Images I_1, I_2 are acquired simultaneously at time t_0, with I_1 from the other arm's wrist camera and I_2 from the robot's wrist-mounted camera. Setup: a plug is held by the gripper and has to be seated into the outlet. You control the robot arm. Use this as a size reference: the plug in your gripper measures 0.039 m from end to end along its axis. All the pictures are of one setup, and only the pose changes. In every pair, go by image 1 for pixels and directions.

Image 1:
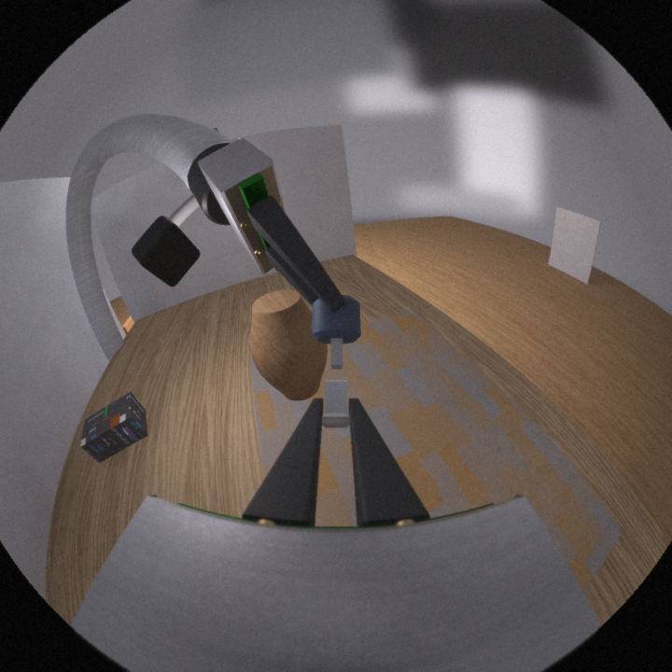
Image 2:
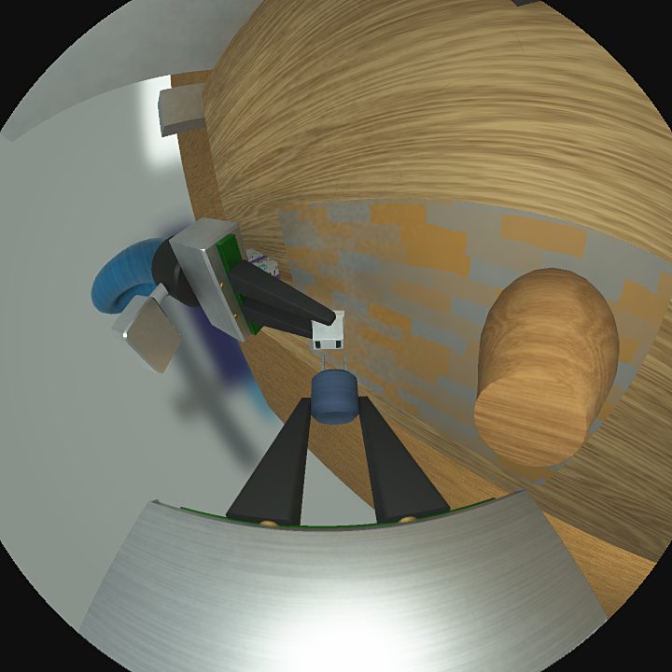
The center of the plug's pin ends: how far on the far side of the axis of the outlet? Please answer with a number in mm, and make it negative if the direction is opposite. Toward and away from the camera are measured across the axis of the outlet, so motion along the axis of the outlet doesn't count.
3.3
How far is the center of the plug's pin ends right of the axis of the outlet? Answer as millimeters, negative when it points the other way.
0.5
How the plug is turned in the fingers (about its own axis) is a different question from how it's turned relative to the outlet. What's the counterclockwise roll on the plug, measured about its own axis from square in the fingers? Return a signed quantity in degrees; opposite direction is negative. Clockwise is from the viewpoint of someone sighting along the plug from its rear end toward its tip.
0
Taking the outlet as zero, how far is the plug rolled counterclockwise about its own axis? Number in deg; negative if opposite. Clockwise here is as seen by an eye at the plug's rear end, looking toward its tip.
0
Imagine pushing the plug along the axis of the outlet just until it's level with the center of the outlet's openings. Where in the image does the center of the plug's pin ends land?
x=336, y=382

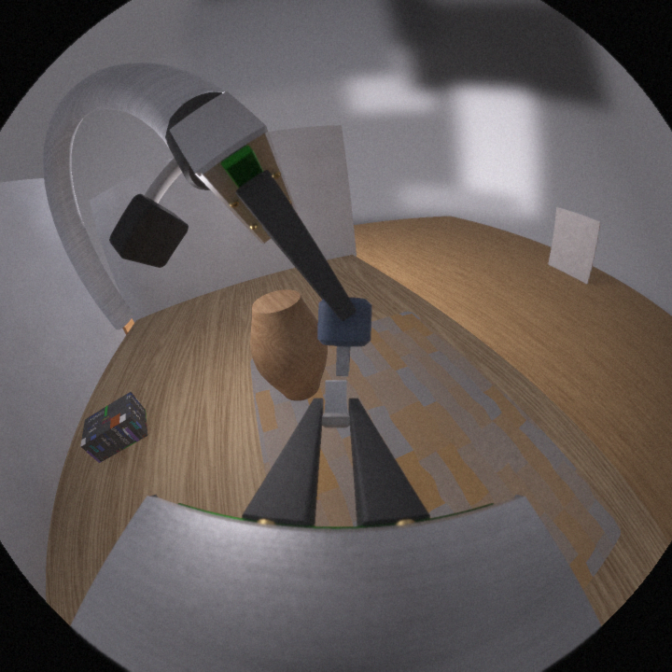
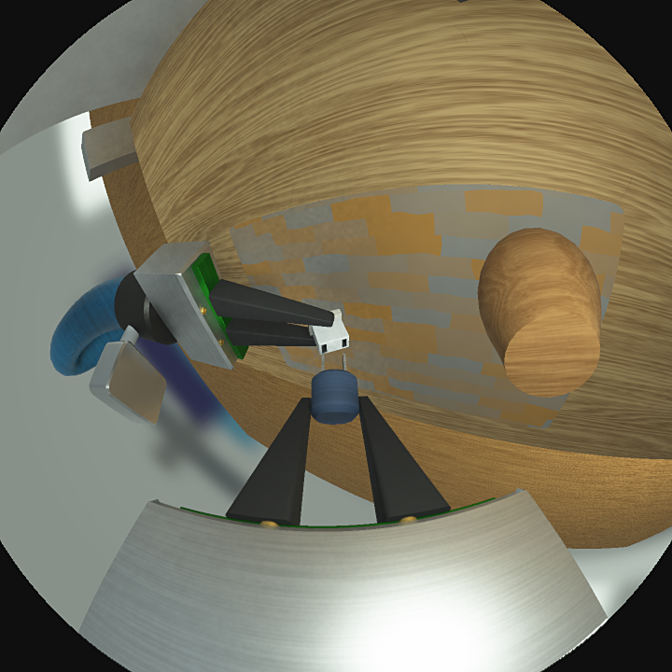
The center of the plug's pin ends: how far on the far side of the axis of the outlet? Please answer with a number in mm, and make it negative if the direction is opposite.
-2.0
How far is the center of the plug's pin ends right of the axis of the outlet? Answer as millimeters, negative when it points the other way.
3.7
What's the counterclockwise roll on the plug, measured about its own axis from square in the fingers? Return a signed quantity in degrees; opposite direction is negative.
-5
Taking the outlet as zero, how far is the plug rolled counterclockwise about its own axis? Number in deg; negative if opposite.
-5
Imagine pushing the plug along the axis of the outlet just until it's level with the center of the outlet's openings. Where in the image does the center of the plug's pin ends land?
x=342, y=381
